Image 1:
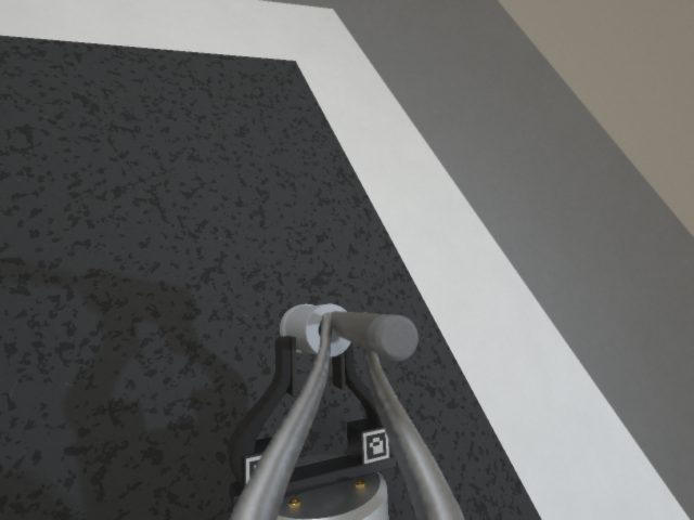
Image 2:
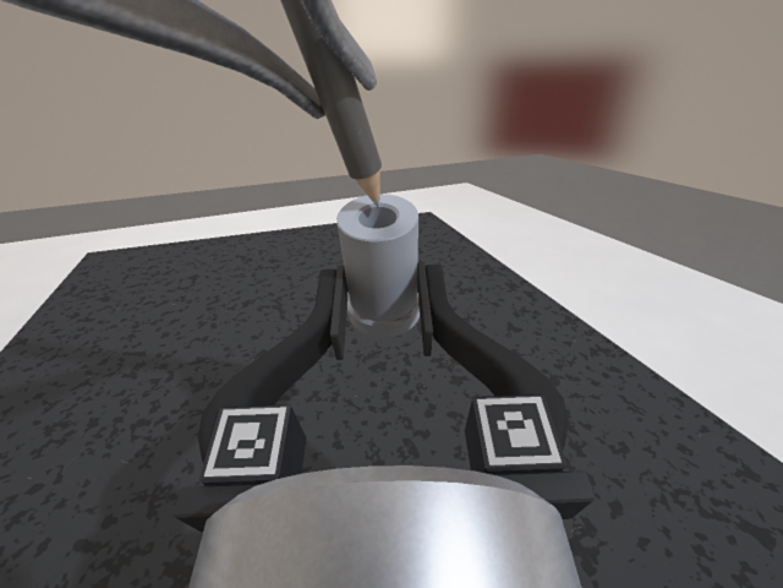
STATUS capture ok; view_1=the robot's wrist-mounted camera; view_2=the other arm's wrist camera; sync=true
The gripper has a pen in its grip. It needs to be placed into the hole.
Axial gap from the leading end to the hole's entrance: 0.2 mm
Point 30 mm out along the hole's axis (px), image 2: (369, 115)
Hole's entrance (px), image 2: (377, 215)
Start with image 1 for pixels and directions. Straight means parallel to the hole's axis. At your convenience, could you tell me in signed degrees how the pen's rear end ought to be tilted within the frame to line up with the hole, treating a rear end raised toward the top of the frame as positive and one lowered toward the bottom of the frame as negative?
+3°
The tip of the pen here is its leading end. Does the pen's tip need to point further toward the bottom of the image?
Yes
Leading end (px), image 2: (378, 206)
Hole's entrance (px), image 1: (330, 330)
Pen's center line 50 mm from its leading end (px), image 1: (354, 327)
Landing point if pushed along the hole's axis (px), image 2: (378, 207)
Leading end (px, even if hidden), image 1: (331, 321)
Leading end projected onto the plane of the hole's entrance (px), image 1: (330, 321)
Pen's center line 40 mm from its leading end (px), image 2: (331, 73)
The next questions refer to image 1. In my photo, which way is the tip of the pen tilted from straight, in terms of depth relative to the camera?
Away from the camera
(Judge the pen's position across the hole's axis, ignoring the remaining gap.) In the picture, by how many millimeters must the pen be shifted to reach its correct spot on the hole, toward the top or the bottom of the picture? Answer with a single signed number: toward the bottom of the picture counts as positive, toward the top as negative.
+4.3 mm
